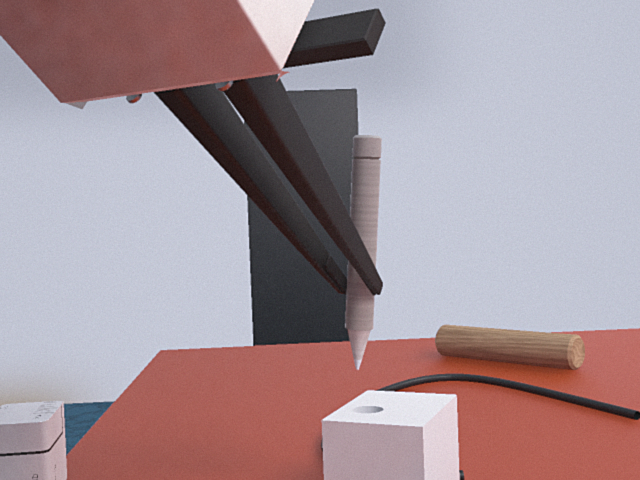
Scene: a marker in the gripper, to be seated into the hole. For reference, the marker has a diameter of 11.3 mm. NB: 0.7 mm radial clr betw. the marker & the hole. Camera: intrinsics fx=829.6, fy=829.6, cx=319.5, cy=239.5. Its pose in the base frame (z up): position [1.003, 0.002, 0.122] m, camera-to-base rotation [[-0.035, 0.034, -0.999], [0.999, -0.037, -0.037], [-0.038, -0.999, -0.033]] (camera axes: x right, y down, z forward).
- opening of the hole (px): (367,409)
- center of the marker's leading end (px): (357,369)
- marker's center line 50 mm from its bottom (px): (362,245)
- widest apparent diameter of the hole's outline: 32 px
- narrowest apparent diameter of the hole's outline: 8 px
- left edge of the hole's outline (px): (351,410)
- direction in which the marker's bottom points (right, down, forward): [-0.04, 1.00, 0.08]
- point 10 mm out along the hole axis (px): (366,384)
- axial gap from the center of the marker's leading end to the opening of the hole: 15.4 mm
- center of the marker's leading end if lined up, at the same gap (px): (366,371)
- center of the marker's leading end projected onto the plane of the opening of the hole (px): (358,406)
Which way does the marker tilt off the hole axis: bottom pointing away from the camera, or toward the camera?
away
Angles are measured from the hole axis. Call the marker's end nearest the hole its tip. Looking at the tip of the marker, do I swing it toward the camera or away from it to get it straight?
Toward
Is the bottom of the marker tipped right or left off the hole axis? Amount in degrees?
left, 5°
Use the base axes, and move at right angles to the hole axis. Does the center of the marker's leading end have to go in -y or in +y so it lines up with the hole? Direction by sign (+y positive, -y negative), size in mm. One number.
3.6
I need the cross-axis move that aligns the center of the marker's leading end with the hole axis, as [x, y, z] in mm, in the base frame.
[4.9, 3.6, 0.0]
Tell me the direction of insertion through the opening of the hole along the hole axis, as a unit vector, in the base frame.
[0.00, 0.00, -1.00]
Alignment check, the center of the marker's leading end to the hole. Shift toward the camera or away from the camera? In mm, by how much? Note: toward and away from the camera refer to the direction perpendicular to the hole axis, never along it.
toward, 4.9 mm
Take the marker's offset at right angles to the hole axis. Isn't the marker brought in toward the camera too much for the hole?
No
